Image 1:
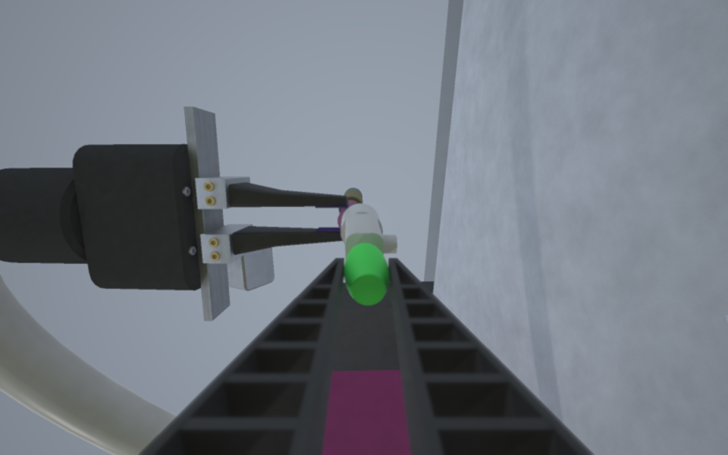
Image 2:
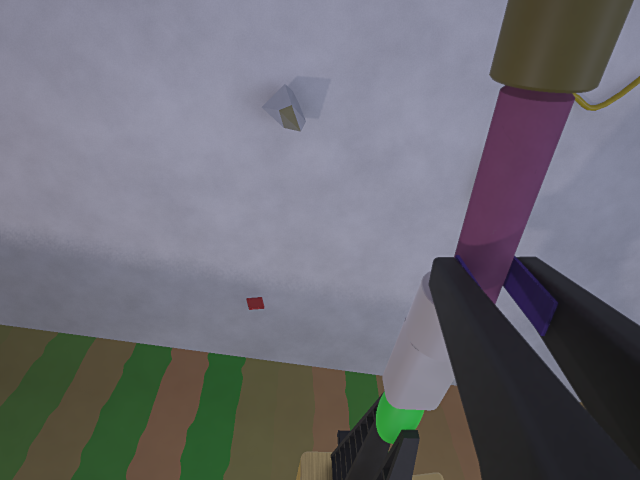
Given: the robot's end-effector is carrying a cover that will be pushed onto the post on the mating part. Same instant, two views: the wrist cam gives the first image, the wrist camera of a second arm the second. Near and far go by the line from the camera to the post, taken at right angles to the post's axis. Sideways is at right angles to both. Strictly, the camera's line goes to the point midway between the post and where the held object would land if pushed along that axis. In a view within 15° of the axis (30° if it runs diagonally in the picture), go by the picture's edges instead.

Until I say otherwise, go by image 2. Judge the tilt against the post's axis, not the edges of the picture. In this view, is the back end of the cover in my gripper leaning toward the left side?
Yes

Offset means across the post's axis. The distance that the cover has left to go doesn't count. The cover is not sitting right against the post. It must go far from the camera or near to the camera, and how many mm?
Near to the camera, by 5.8 mm.

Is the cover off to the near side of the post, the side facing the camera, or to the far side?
far
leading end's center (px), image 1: [360, 222]
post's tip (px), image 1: [348, 221]
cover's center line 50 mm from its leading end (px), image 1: [364, 255]
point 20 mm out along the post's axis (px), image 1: [347, 228]
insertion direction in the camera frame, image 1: [-0.02, -0.18, 0.98]
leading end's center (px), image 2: [457, 292]
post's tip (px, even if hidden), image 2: [466, 305]
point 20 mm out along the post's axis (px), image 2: [451, 351]
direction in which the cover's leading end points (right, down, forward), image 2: [0.15, -0.81, -0.56]
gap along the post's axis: 1.4 mm
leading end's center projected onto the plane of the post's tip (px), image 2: [458, 288]
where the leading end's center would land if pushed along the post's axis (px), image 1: [360, 221]
